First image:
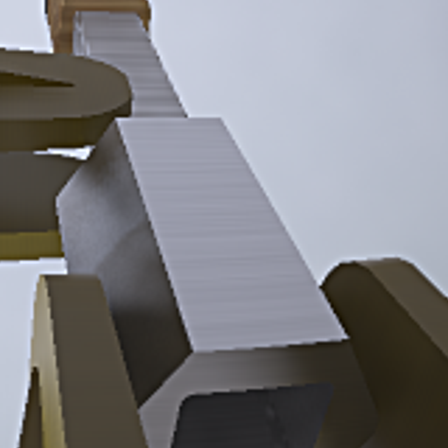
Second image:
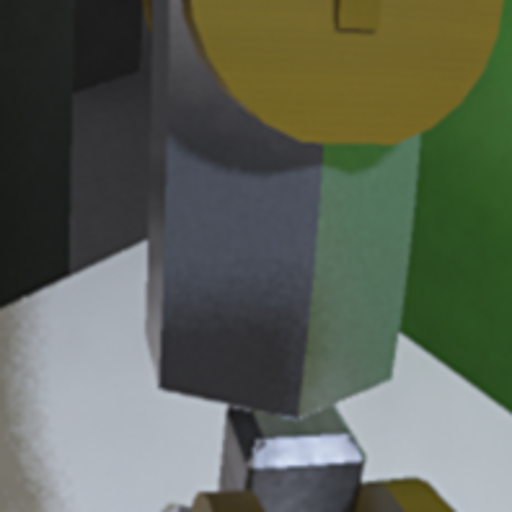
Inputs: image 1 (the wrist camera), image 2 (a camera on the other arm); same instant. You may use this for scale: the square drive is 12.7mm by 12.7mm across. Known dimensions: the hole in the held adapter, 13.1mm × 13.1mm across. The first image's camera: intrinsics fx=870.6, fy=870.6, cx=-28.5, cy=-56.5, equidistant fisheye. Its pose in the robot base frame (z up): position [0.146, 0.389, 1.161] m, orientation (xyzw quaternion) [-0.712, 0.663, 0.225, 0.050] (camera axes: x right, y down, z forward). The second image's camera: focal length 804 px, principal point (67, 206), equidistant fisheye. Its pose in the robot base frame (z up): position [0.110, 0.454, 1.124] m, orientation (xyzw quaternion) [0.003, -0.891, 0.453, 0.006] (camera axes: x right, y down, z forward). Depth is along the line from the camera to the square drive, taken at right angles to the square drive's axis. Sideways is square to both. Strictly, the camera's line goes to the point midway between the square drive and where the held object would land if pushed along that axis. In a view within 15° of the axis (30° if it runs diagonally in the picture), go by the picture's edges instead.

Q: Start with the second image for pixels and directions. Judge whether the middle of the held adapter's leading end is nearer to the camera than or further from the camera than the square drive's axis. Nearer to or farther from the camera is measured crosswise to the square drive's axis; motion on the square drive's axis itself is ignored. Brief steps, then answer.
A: The second image: leading end at (263, 359), square drive at (295, 416)
The first image: leading end at (158, 197), square drive at (157, 198)
Let g be the gap along the axis, d the offset away from the second image's camera, and s the offset to the right in the second image
s ≈ -4.0 mm
In the second image it looks 5.1 mm out along the axis: 0.88 g + 0.48 d + 0.01 s = 5.1
In the first image it looks 0.1 mm across the axis (right is positive): 0.78 d - 0.63 s = 0.1
Solving: g = 7.5 mm, d = -3.1 mm
Answer: Nearer
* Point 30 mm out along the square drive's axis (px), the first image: (203, 341)
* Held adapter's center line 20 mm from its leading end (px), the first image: (193, 293)
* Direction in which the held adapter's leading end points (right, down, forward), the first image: [0.01, -0.24, 0.97]
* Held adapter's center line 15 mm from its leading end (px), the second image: (275, 209)
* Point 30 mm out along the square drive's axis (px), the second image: (323, 127)
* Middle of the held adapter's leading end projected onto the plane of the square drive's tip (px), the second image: (256, 426)
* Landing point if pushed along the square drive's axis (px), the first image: (148, 168)
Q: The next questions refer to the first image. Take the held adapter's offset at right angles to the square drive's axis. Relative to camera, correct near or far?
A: Far
